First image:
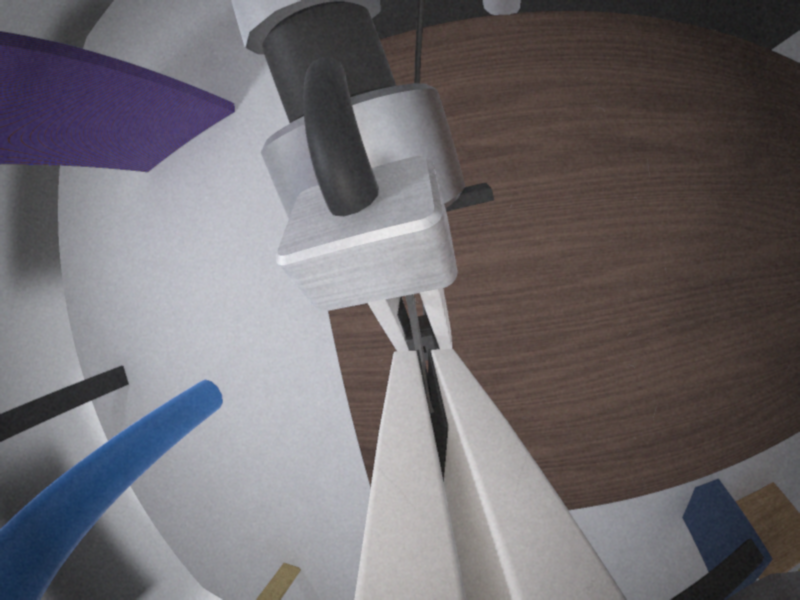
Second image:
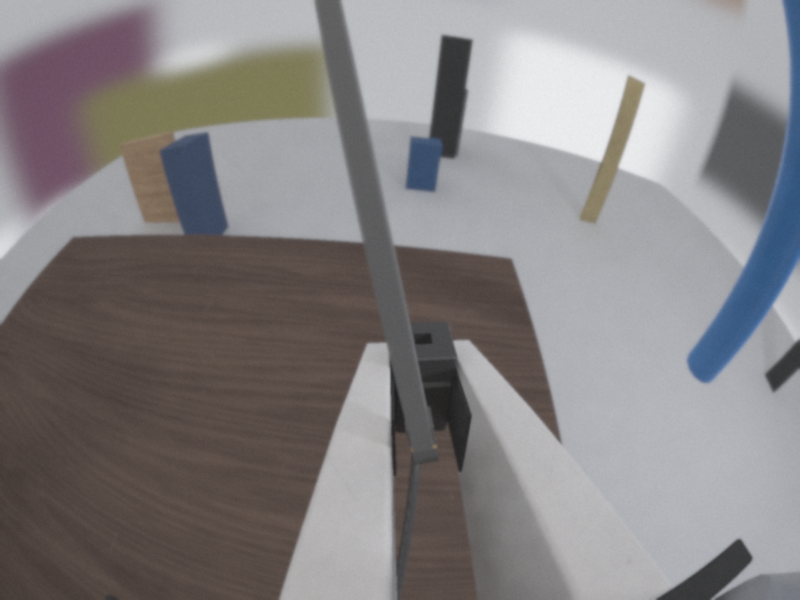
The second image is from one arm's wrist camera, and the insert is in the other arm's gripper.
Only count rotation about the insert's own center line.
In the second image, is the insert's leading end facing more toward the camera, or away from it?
Away
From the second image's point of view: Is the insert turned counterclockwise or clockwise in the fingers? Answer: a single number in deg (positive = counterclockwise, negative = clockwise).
16
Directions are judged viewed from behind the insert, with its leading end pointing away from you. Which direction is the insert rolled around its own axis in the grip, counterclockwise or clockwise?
Counterclockwise
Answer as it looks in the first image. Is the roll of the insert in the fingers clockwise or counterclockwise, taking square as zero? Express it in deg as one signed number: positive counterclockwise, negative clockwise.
16
